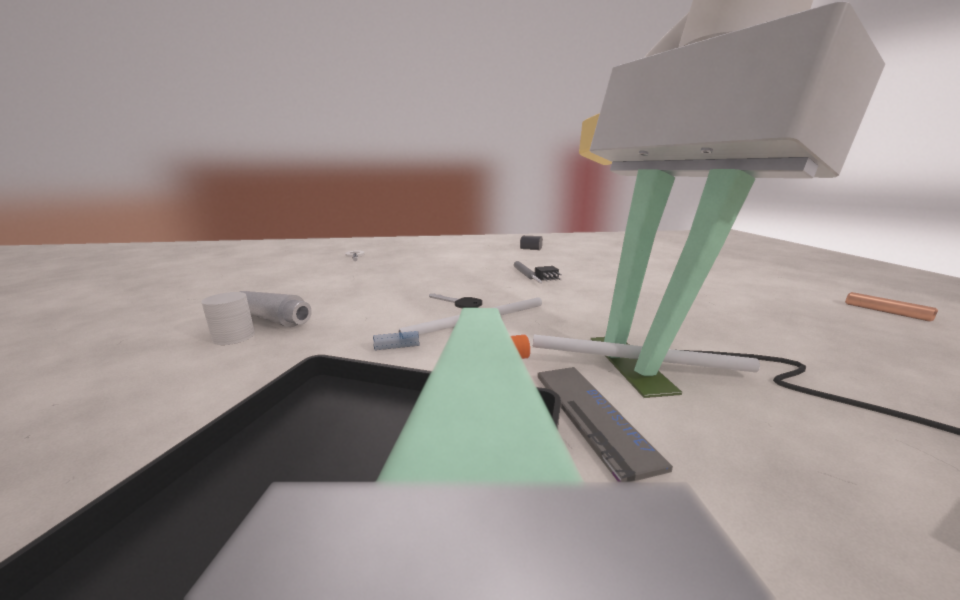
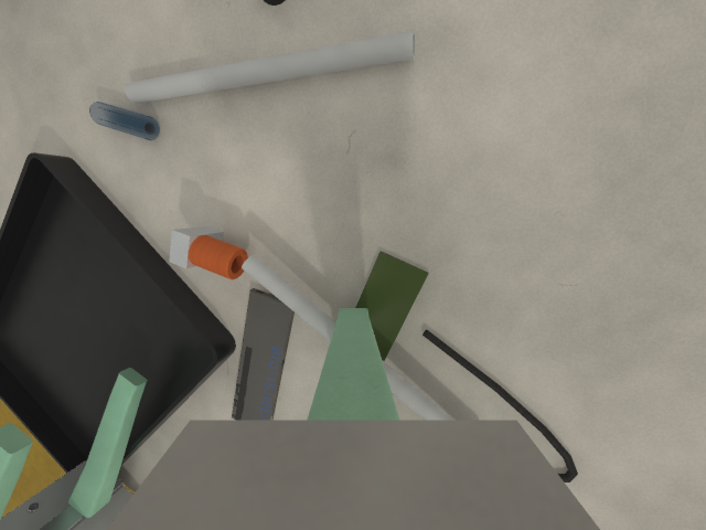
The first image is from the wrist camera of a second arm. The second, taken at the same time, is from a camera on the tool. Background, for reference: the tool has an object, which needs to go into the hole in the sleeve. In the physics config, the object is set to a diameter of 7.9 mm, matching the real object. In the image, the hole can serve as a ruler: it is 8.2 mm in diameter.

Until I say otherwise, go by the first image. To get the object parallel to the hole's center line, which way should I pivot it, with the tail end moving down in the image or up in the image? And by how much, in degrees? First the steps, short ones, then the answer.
Tip at (533, 340)
50 mm back along its center line: (617, 350)
If it were straight, that would be at (607, 332)
The difference has a component of 18.2 px down in the image
At about 1.64 px/mm, that's 18.2 / 1.64 = 11.1 mm
Its tail end leans asin(11.1 / 50) = 13° that way, so its tip points up in the image
Final answer: 13 deg up
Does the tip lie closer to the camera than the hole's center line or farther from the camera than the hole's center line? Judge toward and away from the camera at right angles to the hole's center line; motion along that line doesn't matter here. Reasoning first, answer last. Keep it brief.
The first image: tip at (533, 340), hole at (526, 346)
The second image: tip at (248, 261), hole at (238, 264)
Let g be the gap along the axis, d the offset away from the first image's camera, and s the offset downward in the first image
s ≈ -2.7 mm
In the first image it looks 4.4 mm out along the axis: 0.95 g - 0.32 d = 4.4
In the second image it looks -2.7 mm across the axis (down is positive): -1.0 d + 0.07 s = -2.7
Solving: g = 5.5 mm, d = 2.5 mm
Final answer: Farther
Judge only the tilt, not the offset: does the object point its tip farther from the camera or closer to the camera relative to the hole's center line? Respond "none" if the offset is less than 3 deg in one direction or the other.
Farther
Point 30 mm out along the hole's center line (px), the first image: (572, 341)
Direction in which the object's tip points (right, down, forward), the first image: [-0.99, -0.10, 0.13]
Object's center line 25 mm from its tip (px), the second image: (293, 299)
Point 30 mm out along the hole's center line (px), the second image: (299, 288)
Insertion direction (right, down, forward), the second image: [-0.92, -0.33, 0.19]
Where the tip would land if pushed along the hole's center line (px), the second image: (237, 257)
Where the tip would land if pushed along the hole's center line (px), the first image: (524, 341)
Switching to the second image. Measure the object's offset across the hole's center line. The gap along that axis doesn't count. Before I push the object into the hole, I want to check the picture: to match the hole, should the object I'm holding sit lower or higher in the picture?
lower
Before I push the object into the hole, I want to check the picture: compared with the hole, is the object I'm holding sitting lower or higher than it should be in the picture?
higher
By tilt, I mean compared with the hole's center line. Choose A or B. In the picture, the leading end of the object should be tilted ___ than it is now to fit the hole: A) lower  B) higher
A
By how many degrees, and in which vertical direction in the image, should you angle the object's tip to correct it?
19° down
